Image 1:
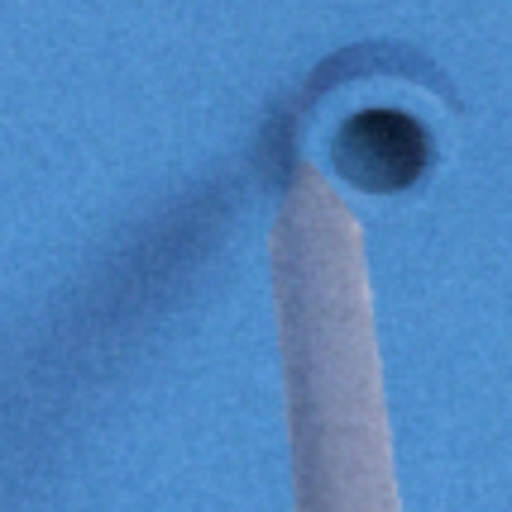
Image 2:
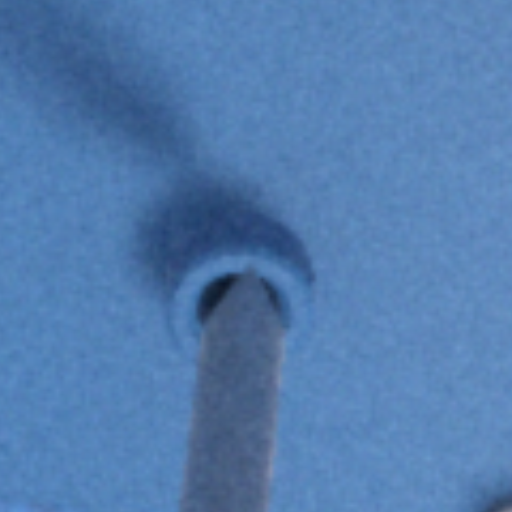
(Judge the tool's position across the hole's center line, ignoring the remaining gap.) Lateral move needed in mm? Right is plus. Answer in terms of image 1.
3.6 mm
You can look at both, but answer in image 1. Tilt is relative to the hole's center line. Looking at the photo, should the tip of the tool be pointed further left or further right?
It should be pointed further right.
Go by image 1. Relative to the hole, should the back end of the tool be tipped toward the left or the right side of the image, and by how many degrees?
Toward the left side, 3 degrees
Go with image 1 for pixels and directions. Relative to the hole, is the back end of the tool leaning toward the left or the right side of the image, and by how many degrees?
Toward the right side, 3 degrees
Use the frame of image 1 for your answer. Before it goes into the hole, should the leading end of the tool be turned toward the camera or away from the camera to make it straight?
away
